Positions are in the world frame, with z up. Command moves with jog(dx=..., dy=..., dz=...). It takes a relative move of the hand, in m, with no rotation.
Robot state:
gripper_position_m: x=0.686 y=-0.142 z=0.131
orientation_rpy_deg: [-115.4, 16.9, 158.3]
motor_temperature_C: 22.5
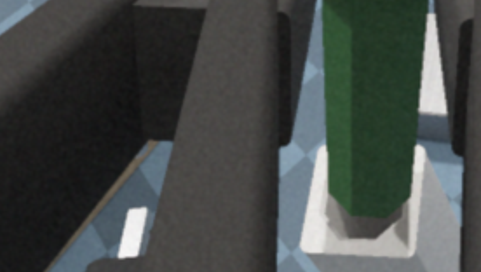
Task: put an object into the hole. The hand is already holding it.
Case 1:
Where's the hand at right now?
x=0.686 y=-0.142 z=0.131
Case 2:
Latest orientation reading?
[-115.4, 16.9, 158.3]
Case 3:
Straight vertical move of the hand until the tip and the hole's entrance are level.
jog(dx=0.000, dy=0.000, dz=-0.010)
